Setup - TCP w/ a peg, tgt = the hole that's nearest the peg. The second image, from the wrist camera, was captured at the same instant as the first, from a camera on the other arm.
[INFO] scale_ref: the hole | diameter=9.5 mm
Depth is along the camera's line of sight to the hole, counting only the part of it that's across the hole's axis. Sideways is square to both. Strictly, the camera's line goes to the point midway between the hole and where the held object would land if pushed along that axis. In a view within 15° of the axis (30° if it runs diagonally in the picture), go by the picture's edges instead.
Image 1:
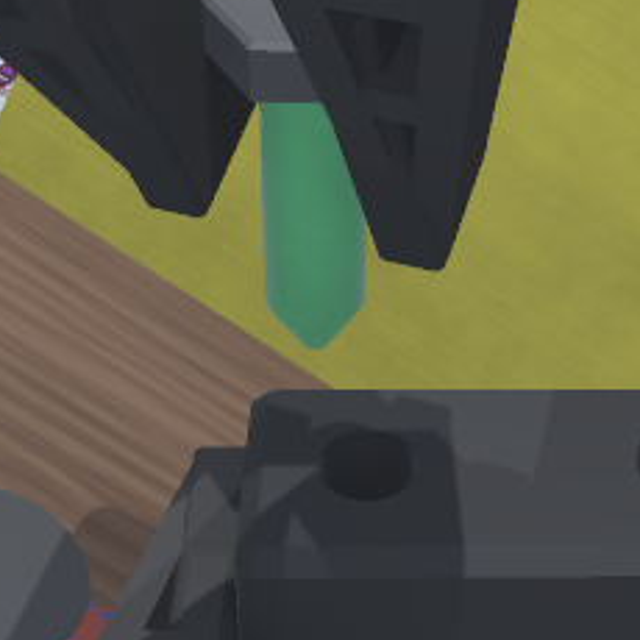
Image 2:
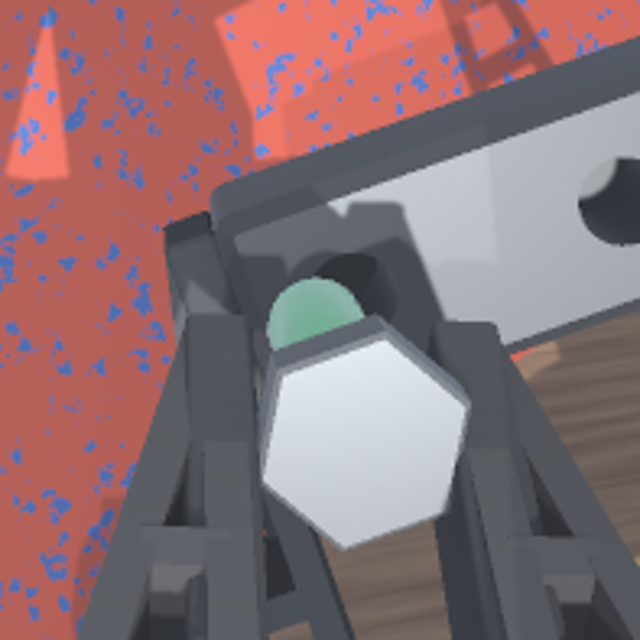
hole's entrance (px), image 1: (367,464)
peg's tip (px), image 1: (315,339)
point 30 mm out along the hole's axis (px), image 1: (366,200)
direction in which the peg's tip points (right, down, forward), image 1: [-0.04, 0.84, 0.55]
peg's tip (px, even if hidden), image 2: (308,308)
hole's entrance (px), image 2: (353,297)
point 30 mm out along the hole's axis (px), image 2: (393,386)
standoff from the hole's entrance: 12 mm
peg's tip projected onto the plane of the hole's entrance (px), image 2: (298,277)
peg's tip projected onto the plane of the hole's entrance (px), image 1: (318,435)
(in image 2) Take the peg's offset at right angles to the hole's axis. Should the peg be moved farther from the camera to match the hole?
Yes
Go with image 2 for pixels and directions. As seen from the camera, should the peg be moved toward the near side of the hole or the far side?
far
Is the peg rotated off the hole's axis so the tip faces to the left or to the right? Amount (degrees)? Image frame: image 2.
1 degree left
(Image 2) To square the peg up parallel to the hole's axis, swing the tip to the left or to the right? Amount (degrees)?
1 degree right
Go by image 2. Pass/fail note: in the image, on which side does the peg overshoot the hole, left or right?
Left
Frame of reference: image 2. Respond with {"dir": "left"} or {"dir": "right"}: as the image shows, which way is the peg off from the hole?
{"dir": "left"}
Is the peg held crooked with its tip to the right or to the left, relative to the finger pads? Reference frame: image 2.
left
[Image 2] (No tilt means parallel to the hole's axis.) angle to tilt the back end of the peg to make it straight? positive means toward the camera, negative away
+2°
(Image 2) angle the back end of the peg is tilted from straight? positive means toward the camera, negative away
-2°
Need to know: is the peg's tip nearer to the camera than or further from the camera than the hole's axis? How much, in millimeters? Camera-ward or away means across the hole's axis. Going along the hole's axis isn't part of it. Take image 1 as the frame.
4 mm further
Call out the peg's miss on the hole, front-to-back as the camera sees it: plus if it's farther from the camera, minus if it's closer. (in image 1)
+4 mm
